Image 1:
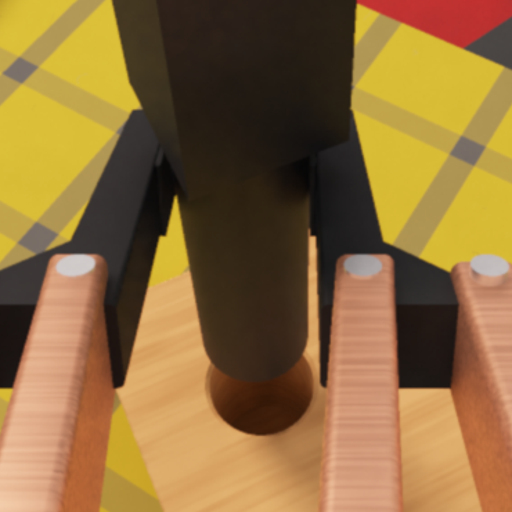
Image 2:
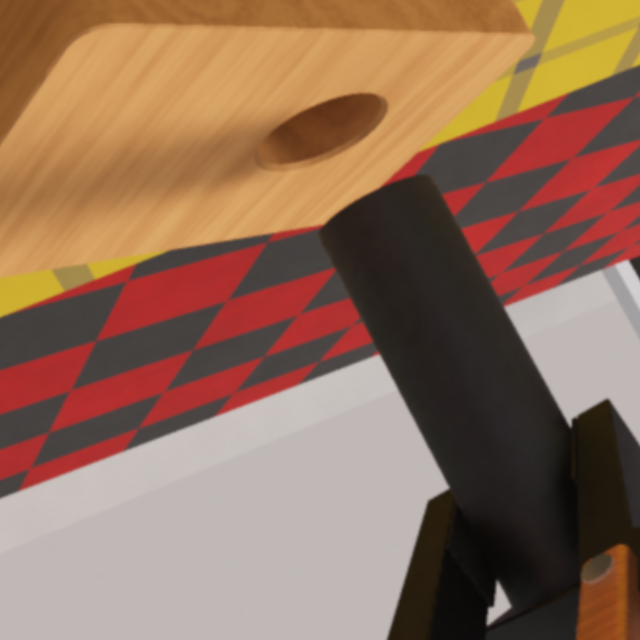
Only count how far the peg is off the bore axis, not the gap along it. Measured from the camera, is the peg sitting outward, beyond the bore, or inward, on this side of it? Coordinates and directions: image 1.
Outward
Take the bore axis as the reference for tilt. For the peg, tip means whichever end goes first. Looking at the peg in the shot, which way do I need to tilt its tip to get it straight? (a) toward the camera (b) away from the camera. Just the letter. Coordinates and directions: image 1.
b
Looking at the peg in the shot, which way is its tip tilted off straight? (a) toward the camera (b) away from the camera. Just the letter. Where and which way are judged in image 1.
a
